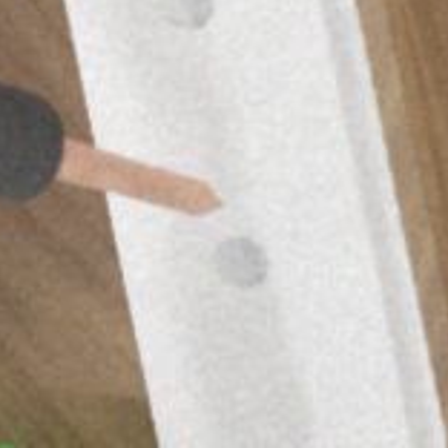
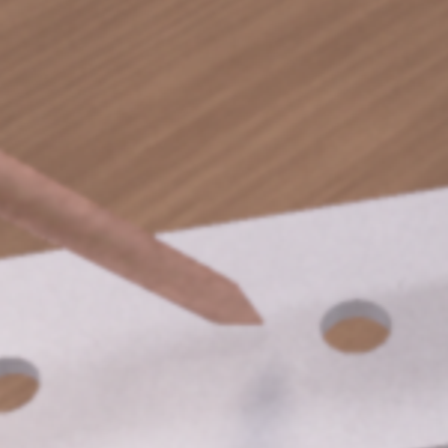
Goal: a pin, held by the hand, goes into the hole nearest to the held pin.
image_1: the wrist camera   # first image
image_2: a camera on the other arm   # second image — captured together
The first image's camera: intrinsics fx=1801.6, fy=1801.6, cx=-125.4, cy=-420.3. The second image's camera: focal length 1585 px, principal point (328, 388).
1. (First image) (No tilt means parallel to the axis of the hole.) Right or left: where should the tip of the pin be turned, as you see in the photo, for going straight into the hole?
left
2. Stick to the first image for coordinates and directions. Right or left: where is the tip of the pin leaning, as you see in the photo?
right
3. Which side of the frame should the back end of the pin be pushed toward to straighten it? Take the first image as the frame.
Right
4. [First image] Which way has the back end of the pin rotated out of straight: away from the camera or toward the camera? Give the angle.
Toward the camera, 23°
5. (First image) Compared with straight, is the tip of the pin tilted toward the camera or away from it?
The tip is tilted 23° away from the camera.
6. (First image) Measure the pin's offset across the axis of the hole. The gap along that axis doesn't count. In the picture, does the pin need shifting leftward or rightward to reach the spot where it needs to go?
It needs shifting rightward.
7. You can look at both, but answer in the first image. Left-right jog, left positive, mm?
-3.6 mm
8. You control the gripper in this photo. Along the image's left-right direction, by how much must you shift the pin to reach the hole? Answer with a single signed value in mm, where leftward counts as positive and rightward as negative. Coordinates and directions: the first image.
-3.6 mm
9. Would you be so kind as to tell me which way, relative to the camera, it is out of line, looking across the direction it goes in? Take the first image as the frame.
Toward the camera
